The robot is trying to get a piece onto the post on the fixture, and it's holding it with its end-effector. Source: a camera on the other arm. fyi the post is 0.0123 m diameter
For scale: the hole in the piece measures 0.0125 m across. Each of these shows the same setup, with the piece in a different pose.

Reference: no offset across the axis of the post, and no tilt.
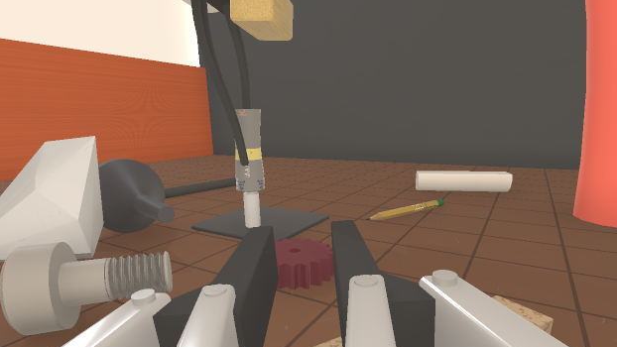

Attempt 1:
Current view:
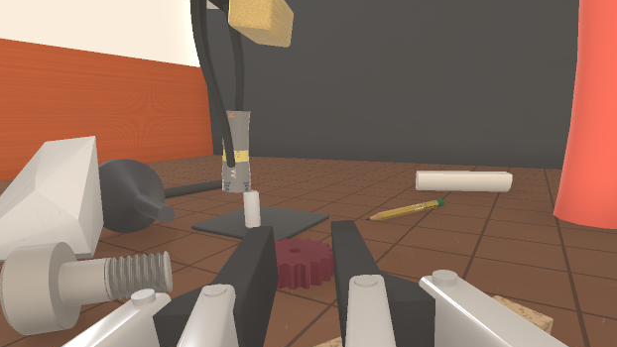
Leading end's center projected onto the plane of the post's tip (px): (236, 191)
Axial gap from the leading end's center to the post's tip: 0.8 mm

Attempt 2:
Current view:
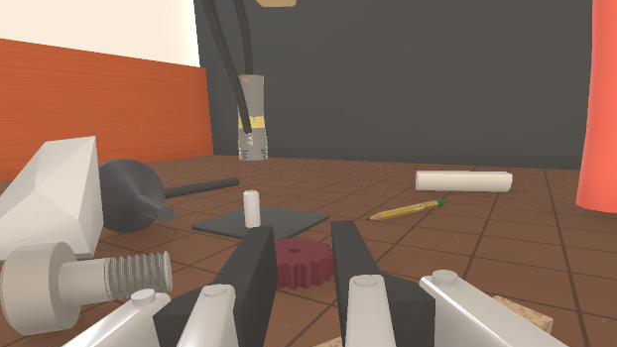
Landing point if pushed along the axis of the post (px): (255, 189)
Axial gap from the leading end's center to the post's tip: 24.5 mm

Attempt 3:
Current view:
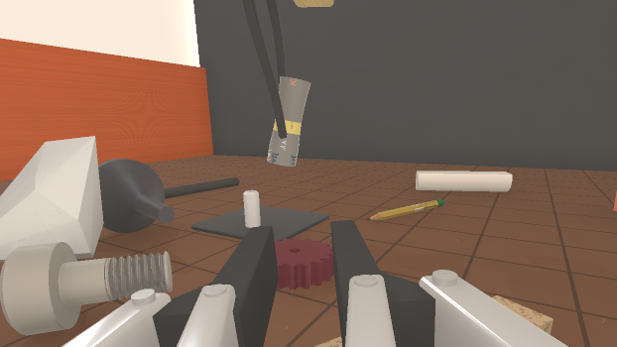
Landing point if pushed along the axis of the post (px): (282, 191)
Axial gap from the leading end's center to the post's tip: 21.7 mm

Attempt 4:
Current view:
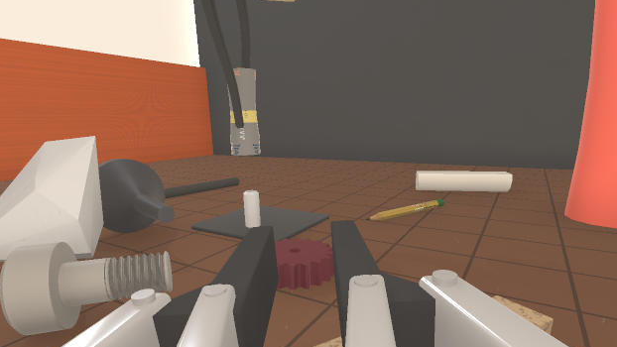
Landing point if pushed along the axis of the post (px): (248, 190)
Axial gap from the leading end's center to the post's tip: 28.5 mm

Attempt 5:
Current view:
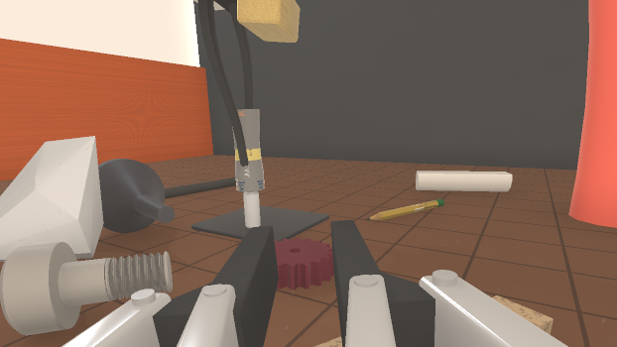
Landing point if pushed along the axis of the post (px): (250, 191)
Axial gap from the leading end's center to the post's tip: 1.4 mm

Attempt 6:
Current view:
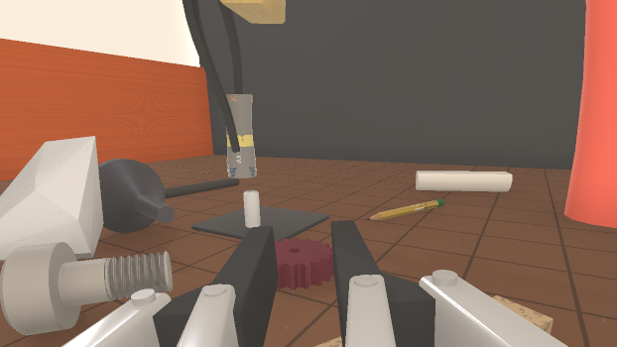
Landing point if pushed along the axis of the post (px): (243, 191)
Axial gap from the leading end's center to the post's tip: 11.9 mm

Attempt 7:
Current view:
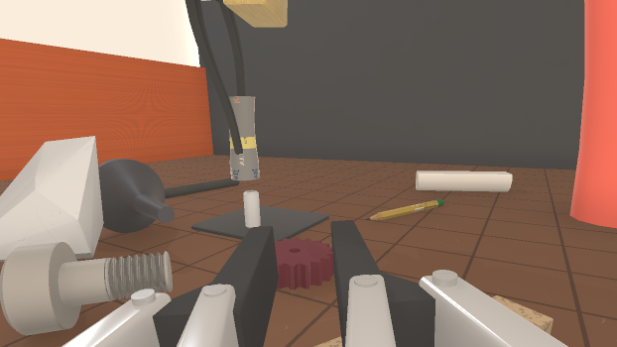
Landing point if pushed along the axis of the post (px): (246, 191)
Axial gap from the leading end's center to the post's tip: 10.1 mm
